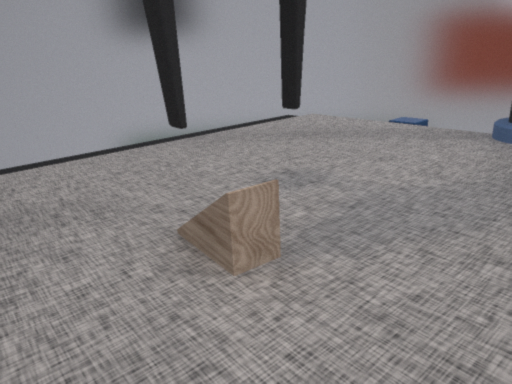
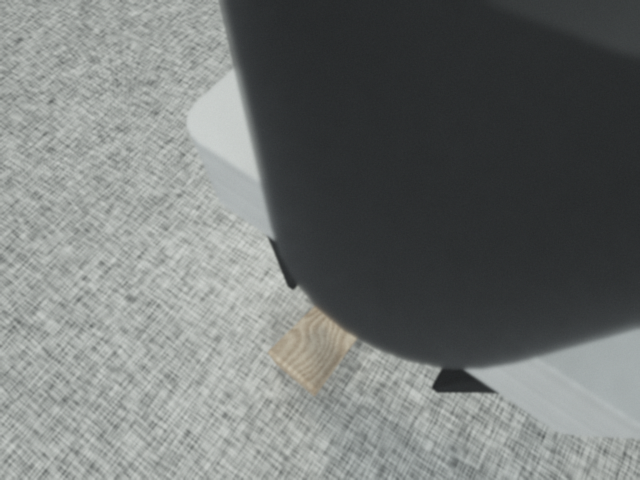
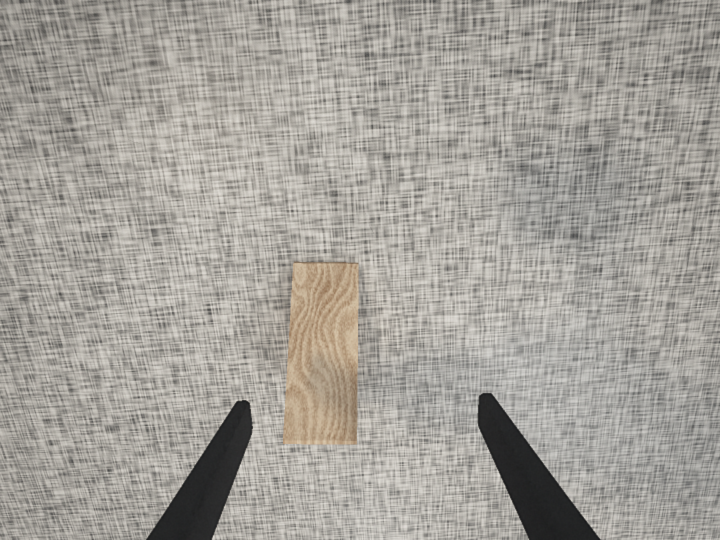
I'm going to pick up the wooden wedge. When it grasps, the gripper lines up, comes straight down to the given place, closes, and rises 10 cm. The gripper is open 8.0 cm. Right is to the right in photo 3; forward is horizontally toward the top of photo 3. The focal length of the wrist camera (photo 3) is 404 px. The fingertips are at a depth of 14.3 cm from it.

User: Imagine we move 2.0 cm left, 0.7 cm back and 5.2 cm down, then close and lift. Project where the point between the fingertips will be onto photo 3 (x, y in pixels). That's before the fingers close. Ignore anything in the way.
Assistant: [321, 358]

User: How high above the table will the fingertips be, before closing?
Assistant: 2.7 cm

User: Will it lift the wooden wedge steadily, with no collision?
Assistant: Yes

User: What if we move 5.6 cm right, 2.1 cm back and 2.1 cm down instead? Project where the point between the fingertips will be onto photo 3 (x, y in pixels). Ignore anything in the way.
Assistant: [496, 424]

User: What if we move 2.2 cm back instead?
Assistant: [364, 465]

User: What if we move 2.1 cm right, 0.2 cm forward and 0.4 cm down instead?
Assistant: [421, 400]

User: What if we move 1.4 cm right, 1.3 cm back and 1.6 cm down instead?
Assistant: [398, 416]
